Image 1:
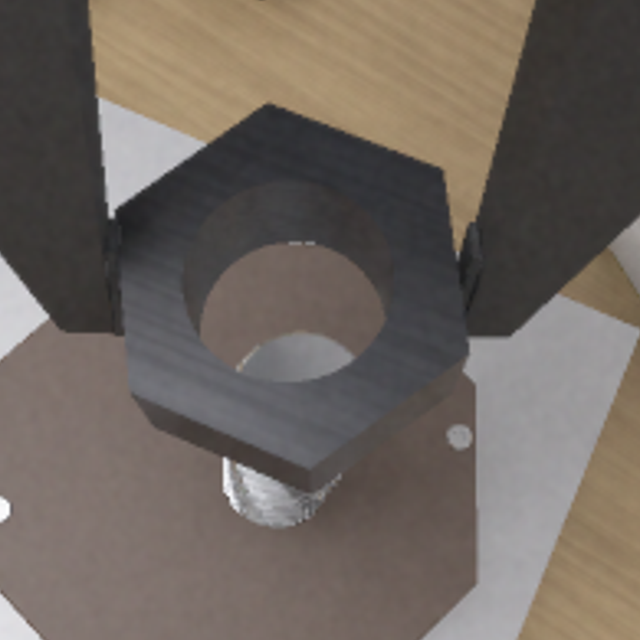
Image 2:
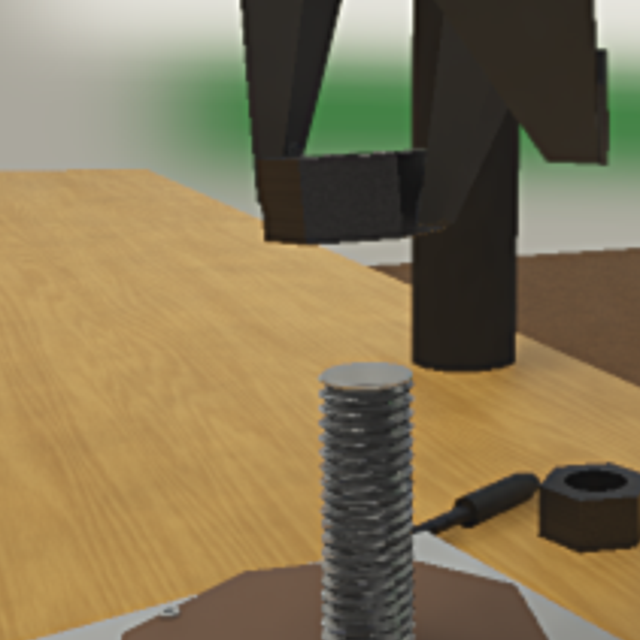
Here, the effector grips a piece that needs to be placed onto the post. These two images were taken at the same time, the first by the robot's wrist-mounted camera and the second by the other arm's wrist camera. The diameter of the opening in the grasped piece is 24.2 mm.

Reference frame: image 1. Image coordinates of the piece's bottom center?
(292, 329)
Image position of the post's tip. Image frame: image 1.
(302, 400)
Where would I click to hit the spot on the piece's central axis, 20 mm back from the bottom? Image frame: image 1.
(287, 280)
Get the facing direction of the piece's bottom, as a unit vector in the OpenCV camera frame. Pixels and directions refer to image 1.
[0.08, 0.19, 0.98]
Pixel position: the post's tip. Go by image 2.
(366, 372)
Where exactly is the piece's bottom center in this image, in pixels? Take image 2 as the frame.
(356, 235)
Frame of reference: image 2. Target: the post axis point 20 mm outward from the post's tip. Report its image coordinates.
(365, 295)
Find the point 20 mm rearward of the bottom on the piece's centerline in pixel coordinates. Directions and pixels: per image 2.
(349, 156)
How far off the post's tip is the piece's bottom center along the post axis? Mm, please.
34.5 mm
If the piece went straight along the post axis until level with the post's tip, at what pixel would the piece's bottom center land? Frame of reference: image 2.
(358, 369)
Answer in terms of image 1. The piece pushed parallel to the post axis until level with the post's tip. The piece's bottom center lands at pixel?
(277, 389)
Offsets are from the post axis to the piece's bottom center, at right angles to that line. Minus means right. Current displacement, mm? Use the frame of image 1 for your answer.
3.8 mm
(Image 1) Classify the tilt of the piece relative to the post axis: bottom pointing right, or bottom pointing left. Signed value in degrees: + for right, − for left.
5.4
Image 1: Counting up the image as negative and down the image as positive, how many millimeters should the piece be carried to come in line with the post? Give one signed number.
+1.8 mm
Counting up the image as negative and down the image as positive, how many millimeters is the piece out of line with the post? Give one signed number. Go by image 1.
-1.8 mm
